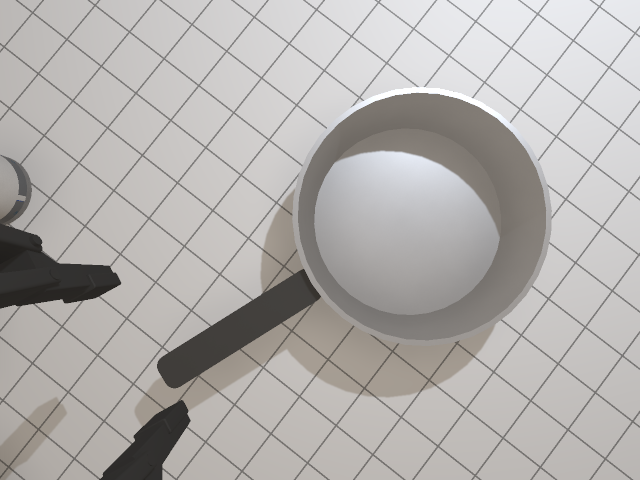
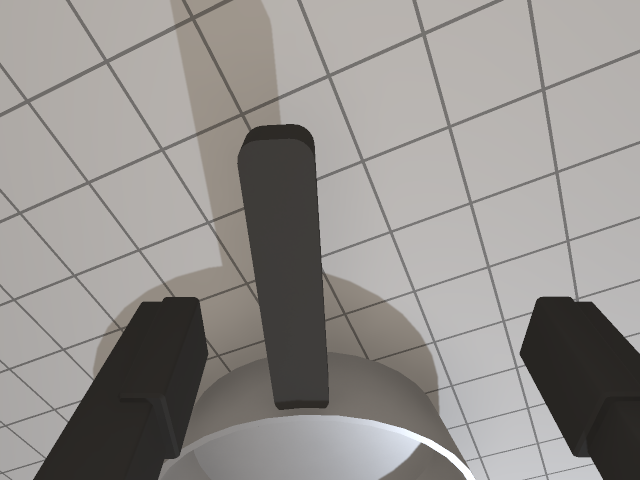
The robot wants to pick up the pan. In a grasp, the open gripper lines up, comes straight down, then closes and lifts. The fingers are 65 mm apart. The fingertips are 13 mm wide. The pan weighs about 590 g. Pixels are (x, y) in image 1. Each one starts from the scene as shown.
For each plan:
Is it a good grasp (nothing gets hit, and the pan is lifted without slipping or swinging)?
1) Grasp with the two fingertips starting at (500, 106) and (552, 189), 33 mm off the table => No
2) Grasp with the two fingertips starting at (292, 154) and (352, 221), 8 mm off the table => No
